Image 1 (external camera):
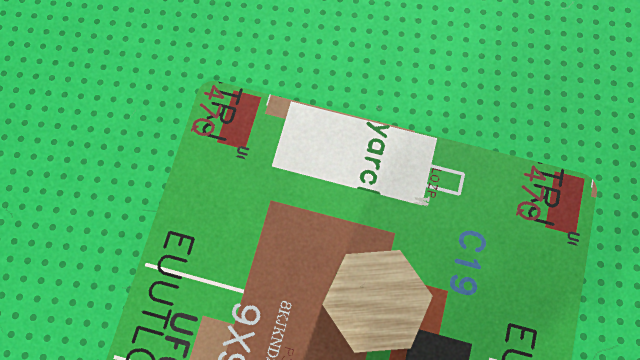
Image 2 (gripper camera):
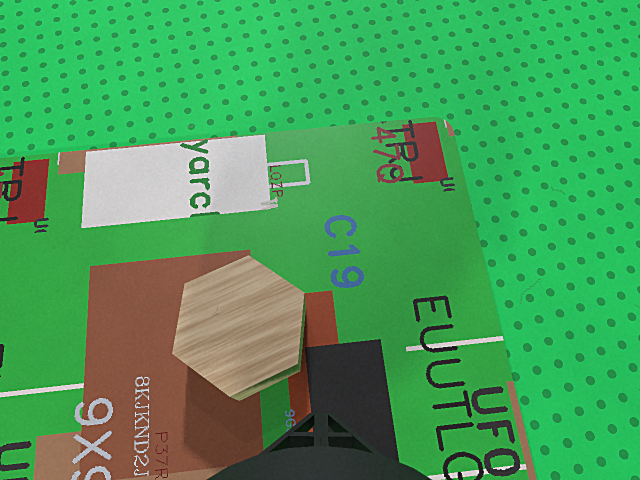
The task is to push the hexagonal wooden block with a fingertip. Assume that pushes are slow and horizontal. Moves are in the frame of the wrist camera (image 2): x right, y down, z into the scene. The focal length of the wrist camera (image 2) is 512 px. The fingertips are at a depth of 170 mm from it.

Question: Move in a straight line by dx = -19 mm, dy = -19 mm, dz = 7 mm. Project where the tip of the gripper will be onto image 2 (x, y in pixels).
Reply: (267, 356)

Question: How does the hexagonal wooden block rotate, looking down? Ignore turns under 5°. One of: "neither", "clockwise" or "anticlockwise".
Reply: neither

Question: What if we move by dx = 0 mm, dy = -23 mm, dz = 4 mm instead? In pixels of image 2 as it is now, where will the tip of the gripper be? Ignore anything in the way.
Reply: (321, 347)
